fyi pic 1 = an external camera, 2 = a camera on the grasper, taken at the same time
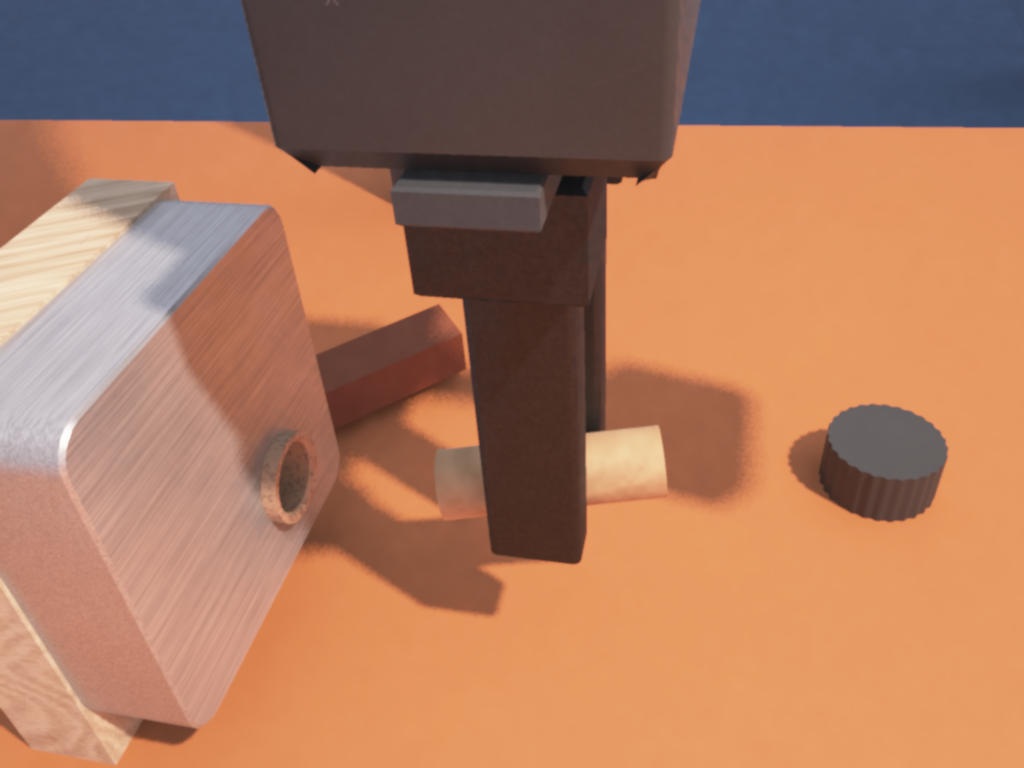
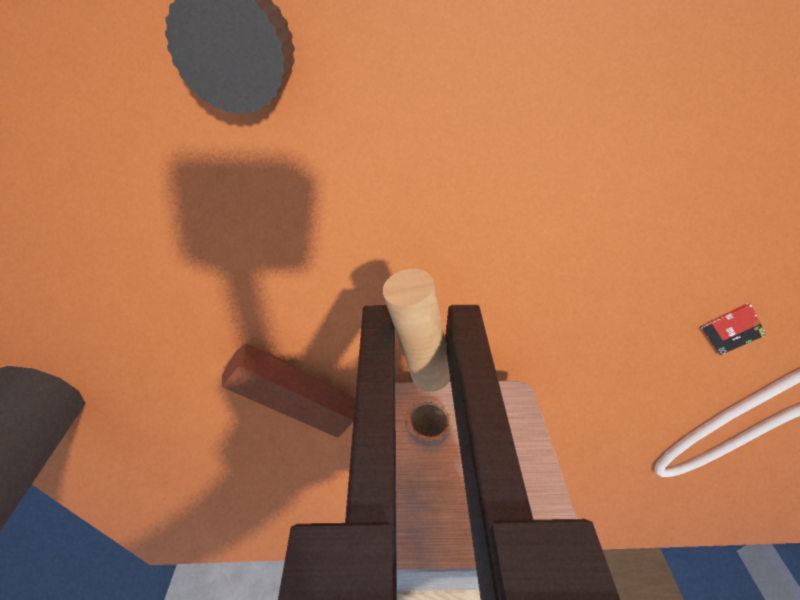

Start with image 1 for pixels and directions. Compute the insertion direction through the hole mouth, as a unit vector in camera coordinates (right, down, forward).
[-0.98, -0.08, 0.20]
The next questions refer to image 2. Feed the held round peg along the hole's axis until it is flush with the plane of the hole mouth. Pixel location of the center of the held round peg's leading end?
(427, 422)
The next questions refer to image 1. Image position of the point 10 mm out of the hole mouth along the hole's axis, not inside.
(334, 481)
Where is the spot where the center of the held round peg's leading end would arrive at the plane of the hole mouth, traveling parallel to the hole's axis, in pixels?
(296, 468)
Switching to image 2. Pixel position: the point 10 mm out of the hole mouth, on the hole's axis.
(430, 407)
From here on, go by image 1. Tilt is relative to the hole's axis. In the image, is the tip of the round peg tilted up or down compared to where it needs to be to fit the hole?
down
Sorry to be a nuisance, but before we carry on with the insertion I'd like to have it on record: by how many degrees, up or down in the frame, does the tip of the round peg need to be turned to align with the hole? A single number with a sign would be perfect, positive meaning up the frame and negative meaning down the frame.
+12°
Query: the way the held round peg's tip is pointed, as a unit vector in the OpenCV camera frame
[-0.99, 0.11, 0.10]
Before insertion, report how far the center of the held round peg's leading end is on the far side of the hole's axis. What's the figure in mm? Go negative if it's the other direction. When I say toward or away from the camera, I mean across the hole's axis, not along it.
-0.9
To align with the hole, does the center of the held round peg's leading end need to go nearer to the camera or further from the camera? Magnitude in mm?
0.9 mm further
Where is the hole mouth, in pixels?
(297, 477)
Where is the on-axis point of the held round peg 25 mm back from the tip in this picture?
(544, 473)
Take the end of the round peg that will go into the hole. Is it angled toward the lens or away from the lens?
Toward the lens
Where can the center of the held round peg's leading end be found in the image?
(442, 484)
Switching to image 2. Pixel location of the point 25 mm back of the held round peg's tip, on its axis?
(422, 338)
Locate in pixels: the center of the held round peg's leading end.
(431, 373)
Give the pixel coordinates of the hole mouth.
(429, 418)
